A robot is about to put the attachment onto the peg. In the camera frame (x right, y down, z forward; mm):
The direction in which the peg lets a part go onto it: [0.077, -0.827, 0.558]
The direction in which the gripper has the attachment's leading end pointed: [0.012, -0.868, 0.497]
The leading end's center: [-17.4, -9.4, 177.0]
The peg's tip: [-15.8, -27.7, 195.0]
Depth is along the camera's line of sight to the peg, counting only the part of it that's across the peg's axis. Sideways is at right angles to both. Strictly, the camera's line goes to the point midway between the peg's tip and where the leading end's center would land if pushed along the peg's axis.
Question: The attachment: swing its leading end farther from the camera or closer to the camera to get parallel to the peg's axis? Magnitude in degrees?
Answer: 4° farther
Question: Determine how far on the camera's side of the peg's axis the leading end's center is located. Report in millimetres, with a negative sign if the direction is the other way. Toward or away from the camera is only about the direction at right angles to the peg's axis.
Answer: +4.7
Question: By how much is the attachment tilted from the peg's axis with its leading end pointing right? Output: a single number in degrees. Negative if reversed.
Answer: -4
